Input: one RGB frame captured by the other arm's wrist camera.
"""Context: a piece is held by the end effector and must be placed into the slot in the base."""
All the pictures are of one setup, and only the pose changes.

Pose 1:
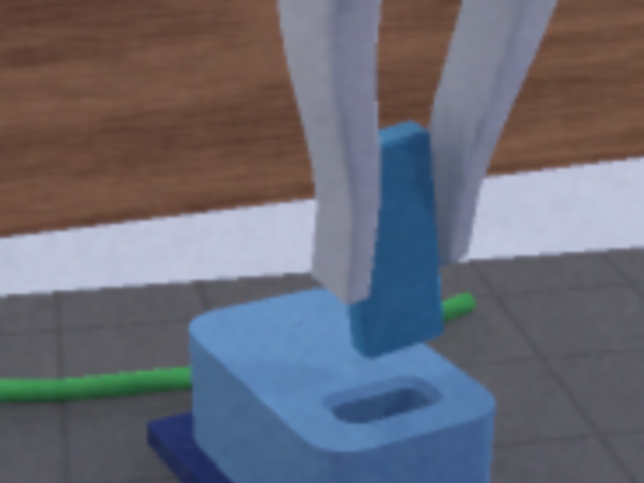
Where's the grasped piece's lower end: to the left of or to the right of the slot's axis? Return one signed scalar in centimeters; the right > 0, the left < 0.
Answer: 0.30
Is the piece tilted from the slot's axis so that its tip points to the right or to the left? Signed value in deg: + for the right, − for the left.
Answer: 6.2
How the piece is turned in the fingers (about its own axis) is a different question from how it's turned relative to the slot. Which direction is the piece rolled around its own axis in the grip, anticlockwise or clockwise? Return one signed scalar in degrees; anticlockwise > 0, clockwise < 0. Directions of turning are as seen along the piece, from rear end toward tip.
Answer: -12.4
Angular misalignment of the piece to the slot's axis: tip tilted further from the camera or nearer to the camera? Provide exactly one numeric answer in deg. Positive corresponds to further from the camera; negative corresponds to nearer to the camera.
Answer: 4.1
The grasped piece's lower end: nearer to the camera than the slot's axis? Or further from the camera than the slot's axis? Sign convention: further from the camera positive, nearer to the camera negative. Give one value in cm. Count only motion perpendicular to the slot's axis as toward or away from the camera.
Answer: 0.43
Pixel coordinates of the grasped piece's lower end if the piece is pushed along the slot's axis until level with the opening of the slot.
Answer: [396, 390]

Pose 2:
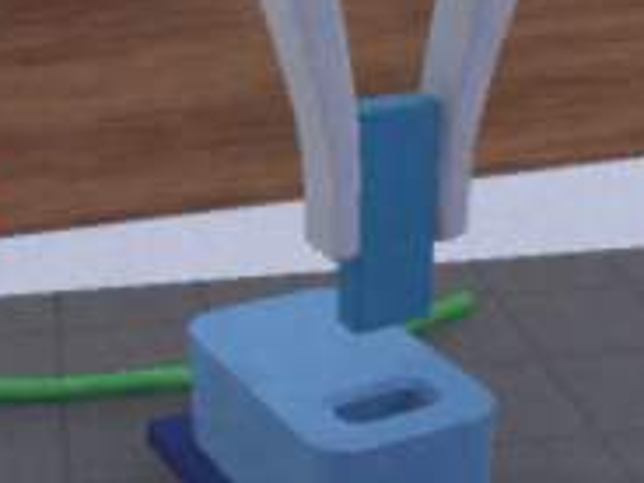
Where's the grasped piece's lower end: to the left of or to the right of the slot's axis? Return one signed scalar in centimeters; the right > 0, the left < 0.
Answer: 0.00
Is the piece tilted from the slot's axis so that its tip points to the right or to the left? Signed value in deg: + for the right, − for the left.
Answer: 0.0
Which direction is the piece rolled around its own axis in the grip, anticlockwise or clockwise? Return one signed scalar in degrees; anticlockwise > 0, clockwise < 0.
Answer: 0.0
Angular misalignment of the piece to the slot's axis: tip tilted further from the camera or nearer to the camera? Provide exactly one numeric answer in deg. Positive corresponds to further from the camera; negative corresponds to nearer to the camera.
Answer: 0.0
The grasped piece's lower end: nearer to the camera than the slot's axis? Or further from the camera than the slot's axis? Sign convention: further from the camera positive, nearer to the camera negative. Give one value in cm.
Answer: 0.00
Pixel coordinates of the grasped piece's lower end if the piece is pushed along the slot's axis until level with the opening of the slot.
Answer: [382, 399]

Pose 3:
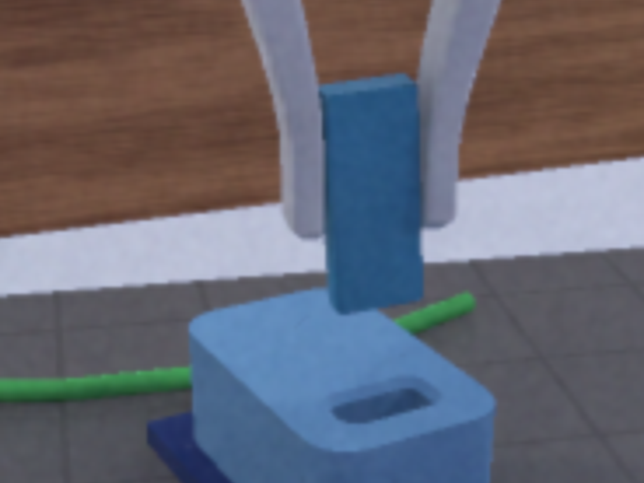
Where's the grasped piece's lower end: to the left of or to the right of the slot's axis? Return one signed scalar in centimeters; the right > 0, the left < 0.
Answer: -0.19
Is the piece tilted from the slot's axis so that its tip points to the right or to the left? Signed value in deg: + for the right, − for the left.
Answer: 3.5
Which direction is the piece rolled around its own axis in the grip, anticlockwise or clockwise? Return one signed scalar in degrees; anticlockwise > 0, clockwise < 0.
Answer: 2.6
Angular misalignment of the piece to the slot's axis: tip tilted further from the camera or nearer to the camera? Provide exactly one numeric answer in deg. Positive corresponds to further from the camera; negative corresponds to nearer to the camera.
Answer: 2.3
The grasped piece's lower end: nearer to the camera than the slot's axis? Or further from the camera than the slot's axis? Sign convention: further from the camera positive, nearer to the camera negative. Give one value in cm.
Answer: 0.25
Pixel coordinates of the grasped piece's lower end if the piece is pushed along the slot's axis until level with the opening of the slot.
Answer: [373, 393]

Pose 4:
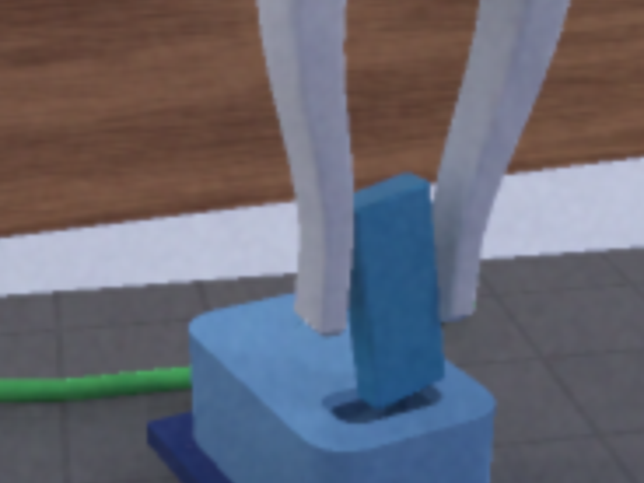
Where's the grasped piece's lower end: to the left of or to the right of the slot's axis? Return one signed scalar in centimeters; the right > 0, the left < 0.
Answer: 0.41
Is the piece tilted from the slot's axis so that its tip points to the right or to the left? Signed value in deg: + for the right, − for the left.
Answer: 6.7
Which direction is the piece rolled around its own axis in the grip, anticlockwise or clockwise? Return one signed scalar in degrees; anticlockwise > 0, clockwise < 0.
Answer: 8.1
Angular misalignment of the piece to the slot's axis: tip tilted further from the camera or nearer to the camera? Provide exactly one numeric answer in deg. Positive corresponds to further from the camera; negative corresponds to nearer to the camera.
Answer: 3.6
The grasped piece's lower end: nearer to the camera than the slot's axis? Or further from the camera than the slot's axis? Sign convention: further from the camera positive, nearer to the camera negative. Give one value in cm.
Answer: 0.17
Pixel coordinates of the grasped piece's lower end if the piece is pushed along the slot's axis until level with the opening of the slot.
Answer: [401, 395]
